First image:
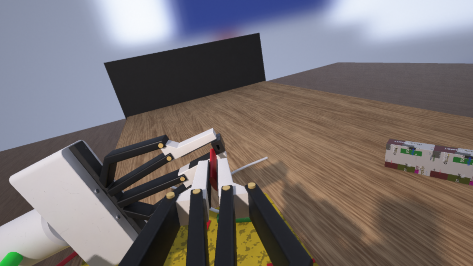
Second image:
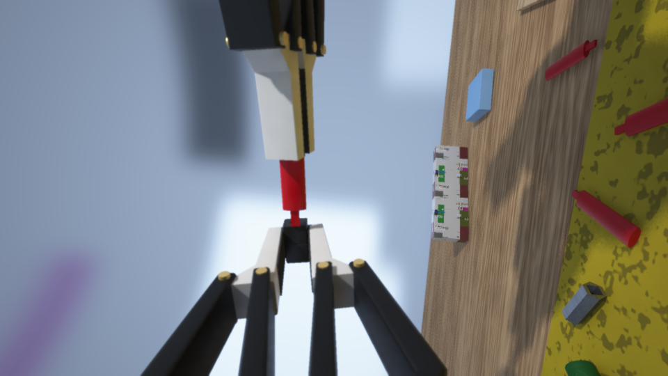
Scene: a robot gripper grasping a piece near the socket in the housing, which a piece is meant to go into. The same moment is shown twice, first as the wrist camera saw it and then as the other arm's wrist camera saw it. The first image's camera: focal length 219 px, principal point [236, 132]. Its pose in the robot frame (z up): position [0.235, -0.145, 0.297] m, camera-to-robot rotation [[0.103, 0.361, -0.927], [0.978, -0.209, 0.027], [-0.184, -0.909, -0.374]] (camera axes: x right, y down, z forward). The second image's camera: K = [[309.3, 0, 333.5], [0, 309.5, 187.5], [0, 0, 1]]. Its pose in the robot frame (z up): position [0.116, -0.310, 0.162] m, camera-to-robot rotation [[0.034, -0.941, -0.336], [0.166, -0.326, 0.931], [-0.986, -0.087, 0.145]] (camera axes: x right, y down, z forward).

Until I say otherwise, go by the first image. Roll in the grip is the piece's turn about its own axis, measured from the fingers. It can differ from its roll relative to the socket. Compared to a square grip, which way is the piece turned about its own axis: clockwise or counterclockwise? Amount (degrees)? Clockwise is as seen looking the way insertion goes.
Hard to tell from this view: somewhere between 2° counterclockwise and 45° counterclockwise. A closer look or another angle would help.

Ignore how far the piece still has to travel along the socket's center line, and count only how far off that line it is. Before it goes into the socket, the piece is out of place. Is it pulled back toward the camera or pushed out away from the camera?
Pushed out

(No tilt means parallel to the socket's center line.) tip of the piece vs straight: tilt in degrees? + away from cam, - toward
-2°

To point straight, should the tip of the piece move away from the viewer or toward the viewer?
away

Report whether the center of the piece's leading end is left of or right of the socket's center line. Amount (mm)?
4.8 mm left

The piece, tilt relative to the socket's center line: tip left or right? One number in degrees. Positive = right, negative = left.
-1

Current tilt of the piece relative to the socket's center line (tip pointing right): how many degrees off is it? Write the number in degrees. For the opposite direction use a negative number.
-1

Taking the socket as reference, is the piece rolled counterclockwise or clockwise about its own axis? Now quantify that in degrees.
Unclear from this view: somewhere between 36° clockwise and 7° counterclockwise. A closer look or another angle would help.

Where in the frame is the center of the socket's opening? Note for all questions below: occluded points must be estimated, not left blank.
[218, 147]

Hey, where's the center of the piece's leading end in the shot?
[213, 150]

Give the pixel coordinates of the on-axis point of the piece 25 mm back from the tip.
[213, 161]

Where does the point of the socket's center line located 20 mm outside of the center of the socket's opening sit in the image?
[218, 155]

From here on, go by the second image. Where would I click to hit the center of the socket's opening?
[295, 221]

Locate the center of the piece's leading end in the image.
[295, 225]

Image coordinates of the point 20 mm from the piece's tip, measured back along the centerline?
[293, 190]

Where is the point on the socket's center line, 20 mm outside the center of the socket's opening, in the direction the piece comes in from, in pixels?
[291, 187]

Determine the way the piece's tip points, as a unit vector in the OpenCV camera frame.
[0.01, 0.95, 0.31]

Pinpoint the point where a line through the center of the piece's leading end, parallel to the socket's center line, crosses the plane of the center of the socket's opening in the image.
[295, 226]

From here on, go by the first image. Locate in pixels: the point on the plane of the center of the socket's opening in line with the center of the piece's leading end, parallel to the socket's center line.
[213, 150]
